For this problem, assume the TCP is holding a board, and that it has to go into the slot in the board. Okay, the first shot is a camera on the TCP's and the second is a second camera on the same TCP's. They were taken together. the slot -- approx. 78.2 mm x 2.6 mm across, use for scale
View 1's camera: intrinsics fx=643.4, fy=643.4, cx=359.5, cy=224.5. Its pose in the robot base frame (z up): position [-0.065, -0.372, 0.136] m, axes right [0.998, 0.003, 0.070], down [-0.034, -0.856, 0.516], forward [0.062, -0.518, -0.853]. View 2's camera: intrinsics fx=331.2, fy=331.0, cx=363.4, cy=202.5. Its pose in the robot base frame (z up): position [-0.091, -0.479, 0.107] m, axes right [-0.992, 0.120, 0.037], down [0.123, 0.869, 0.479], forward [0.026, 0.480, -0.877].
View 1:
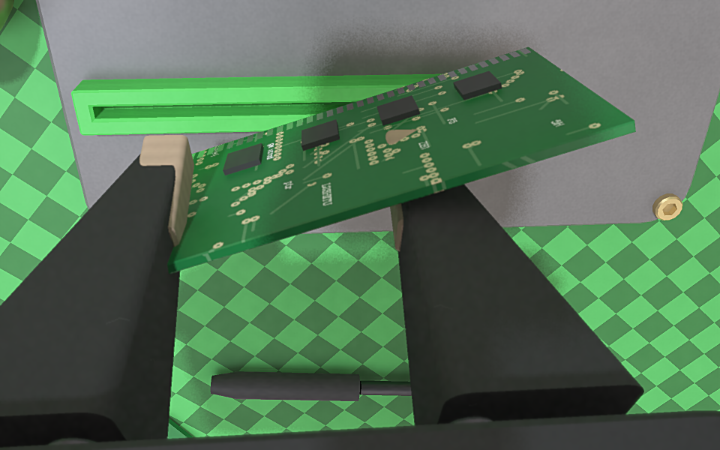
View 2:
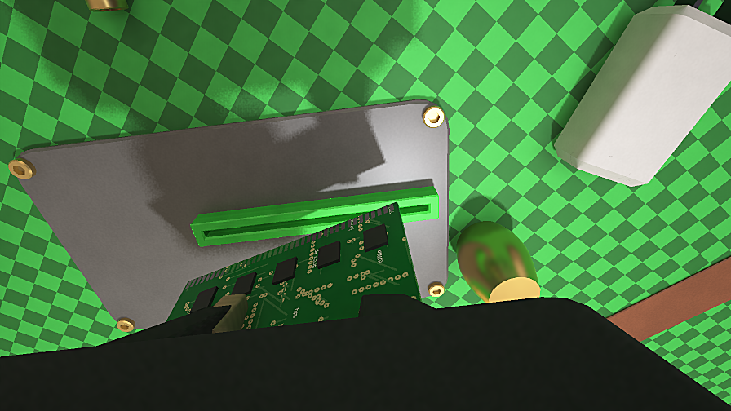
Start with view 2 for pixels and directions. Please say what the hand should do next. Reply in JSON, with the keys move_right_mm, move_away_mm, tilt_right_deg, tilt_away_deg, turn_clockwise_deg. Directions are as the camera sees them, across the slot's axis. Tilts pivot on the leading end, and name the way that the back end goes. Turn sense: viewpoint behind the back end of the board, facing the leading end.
{"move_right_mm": 7.4, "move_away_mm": -5.8, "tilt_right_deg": -1, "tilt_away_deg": -4, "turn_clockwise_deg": 17}

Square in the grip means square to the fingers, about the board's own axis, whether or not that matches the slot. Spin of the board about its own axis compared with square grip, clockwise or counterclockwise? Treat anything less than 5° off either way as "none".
Counterclockwise

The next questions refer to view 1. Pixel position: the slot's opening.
[288, 110]

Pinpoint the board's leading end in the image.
[333, 112]

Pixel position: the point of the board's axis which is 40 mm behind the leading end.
[344, 200]

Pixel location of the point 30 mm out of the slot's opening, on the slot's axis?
[283, 176]

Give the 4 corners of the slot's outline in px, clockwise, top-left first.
[95, 107], [473, 100], [472, 112], [98, 119]

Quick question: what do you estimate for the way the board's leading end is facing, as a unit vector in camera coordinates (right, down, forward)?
[-0.07, -0.46, 0.89]

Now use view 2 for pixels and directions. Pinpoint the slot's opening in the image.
[315, 222]

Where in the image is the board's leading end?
[287, 245]

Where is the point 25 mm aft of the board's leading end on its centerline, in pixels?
[272, 306]

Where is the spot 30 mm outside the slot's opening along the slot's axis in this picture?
[305, 282]

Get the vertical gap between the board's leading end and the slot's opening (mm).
8 mm

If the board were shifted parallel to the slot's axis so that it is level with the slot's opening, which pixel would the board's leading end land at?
[291, 231]

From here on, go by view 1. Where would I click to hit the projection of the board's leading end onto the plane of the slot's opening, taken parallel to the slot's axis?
[332, 97]

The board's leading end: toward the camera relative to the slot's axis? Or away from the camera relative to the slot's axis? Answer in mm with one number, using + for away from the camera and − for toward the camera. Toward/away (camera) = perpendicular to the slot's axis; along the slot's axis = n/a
-3

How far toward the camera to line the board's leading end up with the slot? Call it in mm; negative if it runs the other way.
-3

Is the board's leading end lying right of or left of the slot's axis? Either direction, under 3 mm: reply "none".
Right
